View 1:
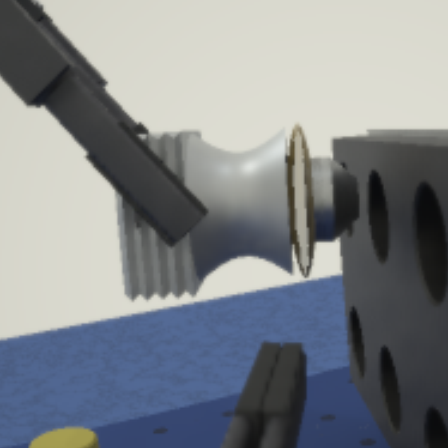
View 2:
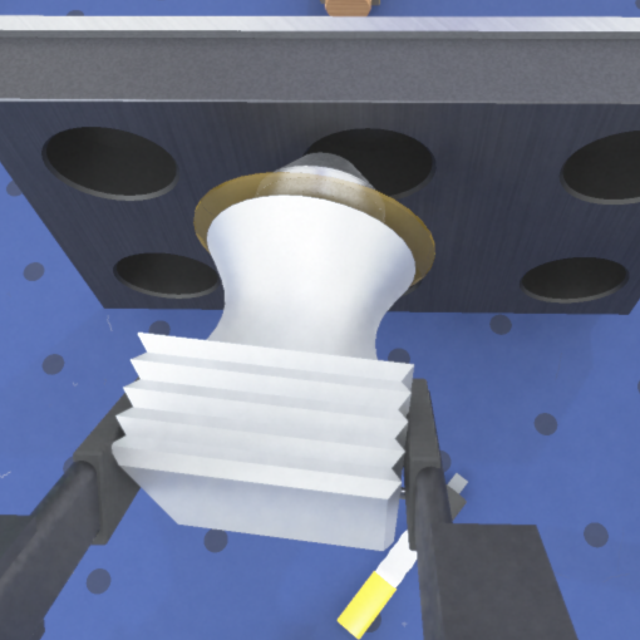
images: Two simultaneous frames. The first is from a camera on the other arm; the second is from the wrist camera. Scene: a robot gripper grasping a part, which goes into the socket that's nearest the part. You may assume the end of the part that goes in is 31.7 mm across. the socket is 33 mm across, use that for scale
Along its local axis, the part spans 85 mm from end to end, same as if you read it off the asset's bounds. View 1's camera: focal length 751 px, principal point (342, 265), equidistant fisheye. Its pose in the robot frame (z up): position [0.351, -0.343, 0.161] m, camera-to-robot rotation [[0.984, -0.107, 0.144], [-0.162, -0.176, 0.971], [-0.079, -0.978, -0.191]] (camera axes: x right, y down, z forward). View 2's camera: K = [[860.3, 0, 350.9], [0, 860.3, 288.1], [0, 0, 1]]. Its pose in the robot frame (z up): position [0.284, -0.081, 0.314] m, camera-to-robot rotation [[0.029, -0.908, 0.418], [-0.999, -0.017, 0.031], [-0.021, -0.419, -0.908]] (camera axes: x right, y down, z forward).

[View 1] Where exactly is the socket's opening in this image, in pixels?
(377, 216)

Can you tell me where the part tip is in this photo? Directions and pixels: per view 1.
(357, 197)

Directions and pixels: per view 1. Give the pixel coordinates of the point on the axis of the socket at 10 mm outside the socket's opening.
(350, 219)

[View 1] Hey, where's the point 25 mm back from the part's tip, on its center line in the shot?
(290, 201)

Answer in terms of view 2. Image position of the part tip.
(326, 170)

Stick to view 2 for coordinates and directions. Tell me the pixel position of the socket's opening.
(368, 168)

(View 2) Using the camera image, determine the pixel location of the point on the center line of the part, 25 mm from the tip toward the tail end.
(311, 258)

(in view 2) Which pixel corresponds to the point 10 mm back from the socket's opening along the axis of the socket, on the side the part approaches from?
(367, 201)

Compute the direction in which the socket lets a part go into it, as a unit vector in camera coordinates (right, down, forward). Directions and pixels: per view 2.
[0.02, -0.91, 0.42]

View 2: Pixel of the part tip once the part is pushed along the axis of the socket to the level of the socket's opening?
(327, 153)

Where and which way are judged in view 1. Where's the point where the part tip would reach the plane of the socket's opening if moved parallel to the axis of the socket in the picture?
(370, 196)

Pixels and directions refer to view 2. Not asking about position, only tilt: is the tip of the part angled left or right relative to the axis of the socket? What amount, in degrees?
6.2 degrees right

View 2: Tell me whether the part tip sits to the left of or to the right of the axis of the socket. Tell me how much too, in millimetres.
10.5 mm left

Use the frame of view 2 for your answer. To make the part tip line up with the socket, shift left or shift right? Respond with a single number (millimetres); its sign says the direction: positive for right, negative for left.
10.5

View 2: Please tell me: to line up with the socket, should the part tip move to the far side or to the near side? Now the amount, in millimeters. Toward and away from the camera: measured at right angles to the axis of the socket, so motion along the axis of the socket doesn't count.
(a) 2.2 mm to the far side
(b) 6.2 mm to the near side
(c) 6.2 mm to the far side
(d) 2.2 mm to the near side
c

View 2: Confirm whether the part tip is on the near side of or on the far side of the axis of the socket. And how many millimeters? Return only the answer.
6.2 mm to the near side

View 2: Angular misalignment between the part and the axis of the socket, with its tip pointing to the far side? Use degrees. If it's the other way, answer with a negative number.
1.5

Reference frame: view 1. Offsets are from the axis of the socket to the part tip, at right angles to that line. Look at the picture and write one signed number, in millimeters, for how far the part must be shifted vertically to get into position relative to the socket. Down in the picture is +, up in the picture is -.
+7.8 mm

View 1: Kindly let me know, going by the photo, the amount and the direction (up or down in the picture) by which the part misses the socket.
Up, 7.8 mm

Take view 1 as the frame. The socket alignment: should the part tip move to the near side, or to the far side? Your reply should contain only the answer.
near side
